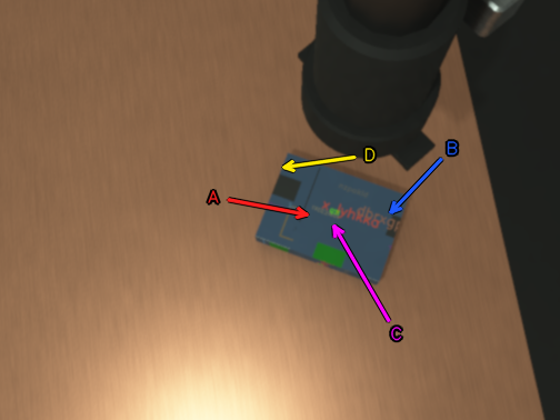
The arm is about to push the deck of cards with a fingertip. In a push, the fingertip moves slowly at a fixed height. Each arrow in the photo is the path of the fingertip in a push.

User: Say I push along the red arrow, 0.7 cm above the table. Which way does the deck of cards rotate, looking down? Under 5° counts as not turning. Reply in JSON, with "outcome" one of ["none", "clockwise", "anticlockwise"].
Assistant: {"outcome": "none"}
